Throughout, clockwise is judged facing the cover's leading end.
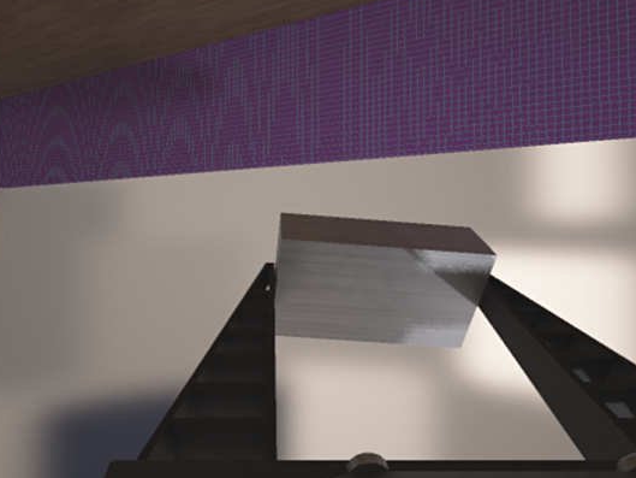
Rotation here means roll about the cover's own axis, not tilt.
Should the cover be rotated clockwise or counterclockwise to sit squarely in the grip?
clockwise
